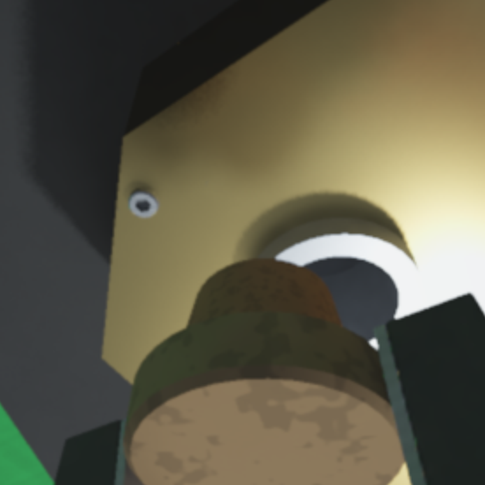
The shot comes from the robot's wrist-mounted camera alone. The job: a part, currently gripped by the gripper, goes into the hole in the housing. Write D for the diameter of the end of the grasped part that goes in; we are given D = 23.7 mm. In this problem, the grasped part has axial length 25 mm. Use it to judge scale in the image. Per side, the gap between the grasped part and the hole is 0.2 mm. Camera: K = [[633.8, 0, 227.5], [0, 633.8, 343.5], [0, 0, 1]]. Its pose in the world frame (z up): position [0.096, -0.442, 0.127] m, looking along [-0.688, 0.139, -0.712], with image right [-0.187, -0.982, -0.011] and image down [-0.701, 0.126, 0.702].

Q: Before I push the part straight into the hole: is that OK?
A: Not yet. Tilt the part's tail end 3 deg nearer to the camera, pivoting on its leading end. Shift the part 11 mm to the right and 20 mm further from the camera. Then guide it straight in.

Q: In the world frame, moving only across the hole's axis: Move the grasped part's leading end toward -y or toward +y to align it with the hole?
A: -y

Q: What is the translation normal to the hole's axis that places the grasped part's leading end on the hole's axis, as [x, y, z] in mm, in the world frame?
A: [-20.1, -11.0, 0.0]

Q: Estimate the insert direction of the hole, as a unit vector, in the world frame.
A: [0.00, 0.00, -1.00]

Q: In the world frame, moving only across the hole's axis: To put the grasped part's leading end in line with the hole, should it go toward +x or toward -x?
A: -x

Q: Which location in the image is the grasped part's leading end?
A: (263, 311)

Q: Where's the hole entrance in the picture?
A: (334, 307)

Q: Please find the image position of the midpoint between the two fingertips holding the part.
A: (263, 398)

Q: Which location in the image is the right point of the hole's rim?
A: (400, 300)

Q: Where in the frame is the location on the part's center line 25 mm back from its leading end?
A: (264, 462)

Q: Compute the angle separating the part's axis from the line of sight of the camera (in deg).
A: 45 deg

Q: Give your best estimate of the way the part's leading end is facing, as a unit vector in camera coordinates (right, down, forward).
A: [0.03, -0.74, 0.67]

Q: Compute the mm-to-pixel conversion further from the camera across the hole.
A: 4.0

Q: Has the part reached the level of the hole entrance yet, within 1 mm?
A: No

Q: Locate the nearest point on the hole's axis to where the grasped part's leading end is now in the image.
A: (348, 393)

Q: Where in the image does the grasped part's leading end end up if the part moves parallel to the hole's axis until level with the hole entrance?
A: (259, 227)

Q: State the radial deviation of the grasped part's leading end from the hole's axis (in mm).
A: 23 mm

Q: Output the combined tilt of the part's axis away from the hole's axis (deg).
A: 3 deg
